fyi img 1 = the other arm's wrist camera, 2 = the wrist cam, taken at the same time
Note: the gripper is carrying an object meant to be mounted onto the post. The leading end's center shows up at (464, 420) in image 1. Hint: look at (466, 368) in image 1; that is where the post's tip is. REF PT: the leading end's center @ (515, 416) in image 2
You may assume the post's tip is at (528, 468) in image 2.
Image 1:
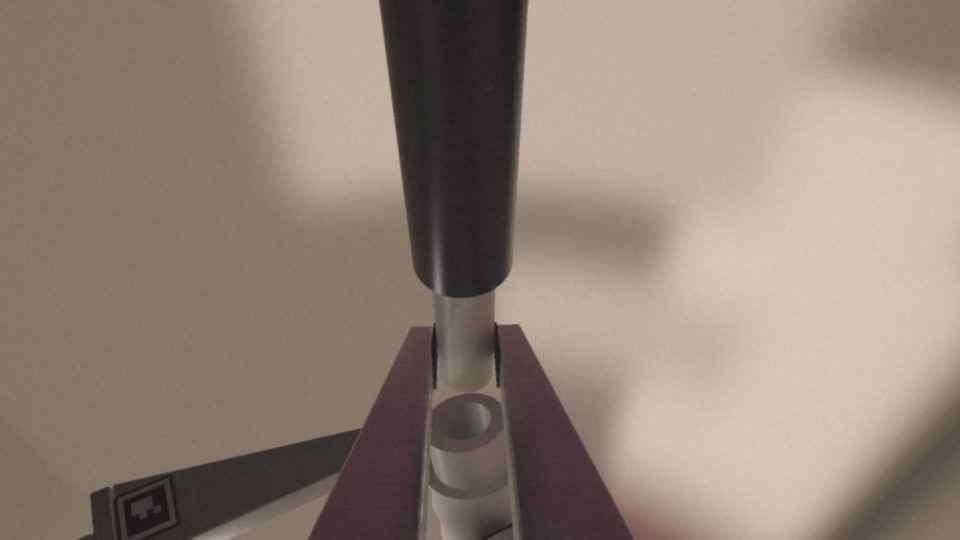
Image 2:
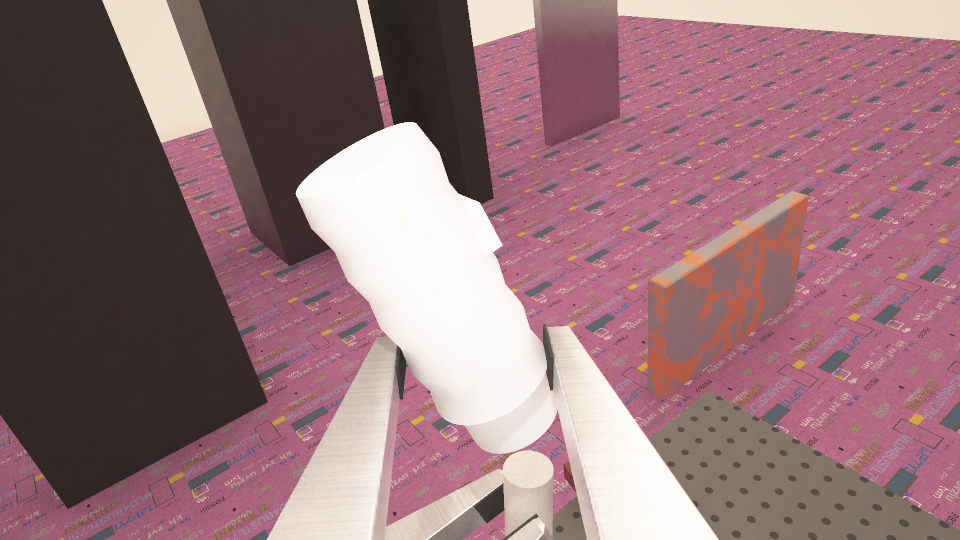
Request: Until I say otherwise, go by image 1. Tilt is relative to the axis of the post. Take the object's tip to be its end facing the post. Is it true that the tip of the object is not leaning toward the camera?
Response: Yes

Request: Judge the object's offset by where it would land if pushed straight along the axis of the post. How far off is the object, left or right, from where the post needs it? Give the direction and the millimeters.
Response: 1.2 mm left

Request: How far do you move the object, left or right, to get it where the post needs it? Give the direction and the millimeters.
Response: 1.2 mm right

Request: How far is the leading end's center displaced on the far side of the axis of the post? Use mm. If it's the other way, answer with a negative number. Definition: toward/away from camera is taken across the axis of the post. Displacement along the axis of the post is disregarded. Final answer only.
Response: -4.4

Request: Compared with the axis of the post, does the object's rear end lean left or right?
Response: Right

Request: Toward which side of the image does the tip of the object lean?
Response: Left
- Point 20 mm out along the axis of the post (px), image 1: (467, 403)
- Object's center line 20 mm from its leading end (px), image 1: (476, 468)
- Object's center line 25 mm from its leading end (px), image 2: (474, 349)
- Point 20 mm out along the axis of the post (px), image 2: (527, 415)
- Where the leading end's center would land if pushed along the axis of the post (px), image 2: (516, 476)
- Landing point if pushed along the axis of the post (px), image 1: (462, 383)
